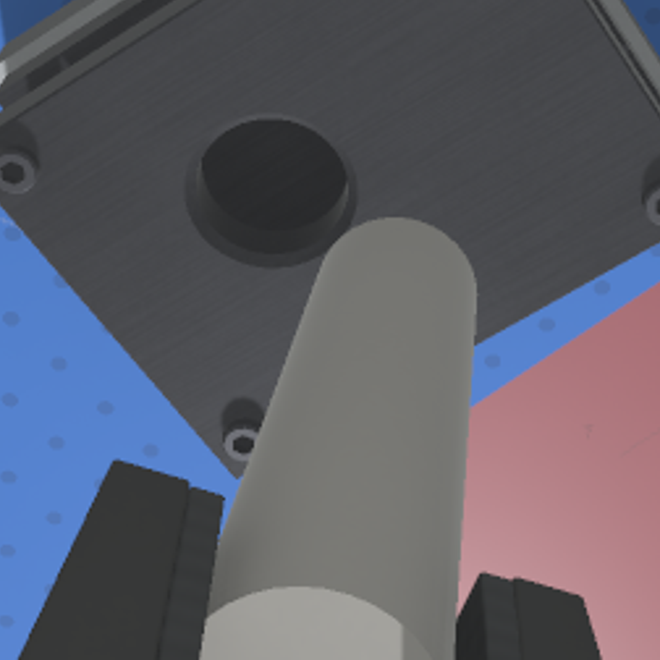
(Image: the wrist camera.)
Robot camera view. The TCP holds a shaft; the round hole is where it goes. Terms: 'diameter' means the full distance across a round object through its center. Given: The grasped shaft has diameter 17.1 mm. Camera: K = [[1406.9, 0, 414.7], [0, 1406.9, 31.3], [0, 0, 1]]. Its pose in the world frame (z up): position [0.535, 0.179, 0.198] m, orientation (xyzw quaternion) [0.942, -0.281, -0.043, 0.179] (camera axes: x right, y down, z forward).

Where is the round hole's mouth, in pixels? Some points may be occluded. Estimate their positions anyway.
[271, 192]

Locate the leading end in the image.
[396, 294]

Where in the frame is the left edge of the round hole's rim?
[194, 187]

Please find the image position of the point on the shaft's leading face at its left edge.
[316, 286]

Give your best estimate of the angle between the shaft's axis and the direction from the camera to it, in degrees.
22°

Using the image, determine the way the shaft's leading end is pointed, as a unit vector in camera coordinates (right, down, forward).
[0.07, -0.19, 0.98]

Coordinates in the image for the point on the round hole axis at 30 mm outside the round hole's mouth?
[250, 321]

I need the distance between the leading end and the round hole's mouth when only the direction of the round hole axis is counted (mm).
32.7 mm

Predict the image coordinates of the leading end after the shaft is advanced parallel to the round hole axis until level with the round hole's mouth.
[394, 157]

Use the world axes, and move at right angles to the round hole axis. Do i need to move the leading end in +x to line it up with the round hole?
No

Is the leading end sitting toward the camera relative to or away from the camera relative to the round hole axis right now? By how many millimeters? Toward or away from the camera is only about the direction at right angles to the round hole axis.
Toward, 6.3 mm

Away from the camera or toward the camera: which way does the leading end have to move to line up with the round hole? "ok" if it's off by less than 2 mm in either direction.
Away

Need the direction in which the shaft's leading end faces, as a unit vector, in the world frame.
[-0.02, -0.19, -0.98]

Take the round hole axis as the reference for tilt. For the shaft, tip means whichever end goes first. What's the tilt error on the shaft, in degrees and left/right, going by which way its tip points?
6° right

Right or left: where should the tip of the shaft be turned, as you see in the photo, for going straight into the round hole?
left

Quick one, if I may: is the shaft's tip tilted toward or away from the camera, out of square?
Away

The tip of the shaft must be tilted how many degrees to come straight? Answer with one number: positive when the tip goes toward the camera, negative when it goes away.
+10°

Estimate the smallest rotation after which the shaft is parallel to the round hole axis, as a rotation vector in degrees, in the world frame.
[11, -1, 0]

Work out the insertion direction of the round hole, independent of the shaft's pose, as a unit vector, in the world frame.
[0.00, 0.00, -1.00]

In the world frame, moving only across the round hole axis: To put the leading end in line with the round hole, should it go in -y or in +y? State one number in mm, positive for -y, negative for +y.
-4.5
